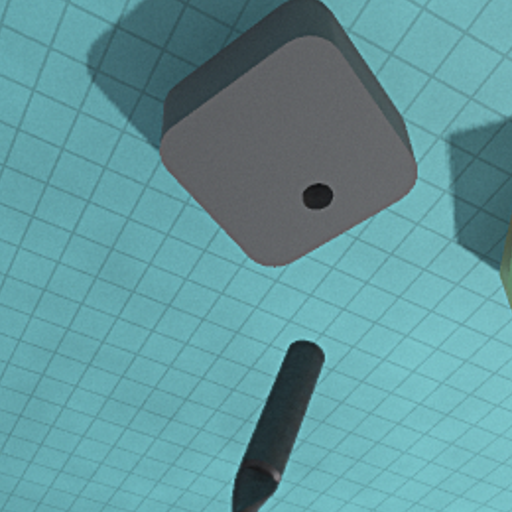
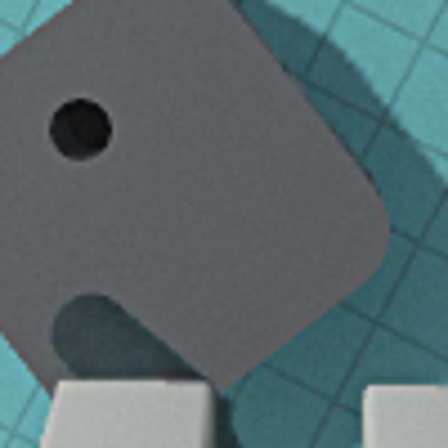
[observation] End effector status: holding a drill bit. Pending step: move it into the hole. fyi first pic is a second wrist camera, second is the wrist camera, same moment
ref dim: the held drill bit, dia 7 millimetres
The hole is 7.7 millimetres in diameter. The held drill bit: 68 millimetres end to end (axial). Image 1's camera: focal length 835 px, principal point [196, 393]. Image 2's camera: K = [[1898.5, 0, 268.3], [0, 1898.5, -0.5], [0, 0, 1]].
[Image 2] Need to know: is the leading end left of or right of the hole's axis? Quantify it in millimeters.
right, 8 mm
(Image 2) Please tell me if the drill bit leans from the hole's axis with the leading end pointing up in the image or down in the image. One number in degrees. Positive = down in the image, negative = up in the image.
-1
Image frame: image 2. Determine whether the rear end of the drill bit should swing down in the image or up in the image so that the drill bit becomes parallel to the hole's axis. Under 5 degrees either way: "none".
none
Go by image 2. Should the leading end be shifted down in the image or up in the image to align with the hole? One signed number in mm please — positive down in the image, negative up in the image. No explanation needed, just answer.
-12
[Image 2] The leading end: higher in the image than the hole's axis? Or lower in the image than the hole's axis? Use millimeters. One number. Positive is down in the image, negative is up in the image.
+12
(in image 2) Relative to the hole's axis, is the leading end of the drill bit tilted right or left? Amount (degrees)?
left, 19 degrees
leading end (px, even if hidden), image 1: [307, 352]
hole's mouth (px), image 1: [317, 196]
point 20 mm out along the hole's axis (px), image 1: [324, 247]
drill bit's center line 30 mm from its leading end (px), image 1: [259, 474]
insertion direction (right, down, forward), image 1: [0.02, -0.74, 0.67]
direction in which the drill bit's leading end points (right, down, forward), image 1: [0.34, -0.68, 0.64]
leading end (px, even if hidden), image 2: [88, 330]
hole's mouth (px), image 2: [80, 129]
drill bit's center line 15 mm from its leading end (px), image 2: [128, 369]
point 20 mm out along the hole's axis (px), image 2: [60, 146]
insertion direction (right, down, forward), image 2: [0.01, -0.02, 1.00]
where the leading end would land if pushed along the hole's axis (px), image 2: [145, 225]
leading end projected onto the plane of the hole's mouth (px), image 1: [287, 154]
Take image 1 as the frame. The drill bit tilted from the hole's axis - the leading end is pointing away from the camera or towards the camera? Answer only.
away
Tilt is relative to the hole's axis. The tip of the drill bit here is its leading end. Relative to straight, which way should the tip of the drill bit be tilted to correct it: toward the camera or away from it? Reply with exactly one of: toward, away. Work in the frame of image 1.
toward
